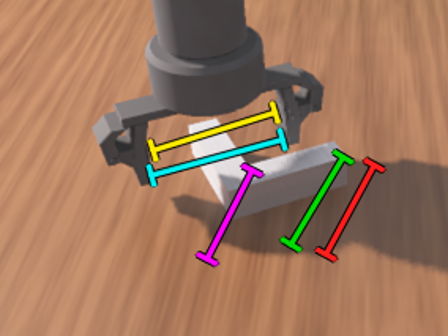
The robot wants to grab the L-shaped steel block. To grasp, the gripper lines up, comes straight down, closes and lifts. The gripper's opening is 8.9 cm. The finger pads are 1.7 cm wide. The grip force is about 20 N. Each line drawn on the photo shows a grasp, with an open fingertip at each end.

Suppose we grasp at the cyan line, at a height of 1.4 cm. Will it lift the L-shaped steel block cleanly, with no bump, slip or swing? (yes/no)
yes
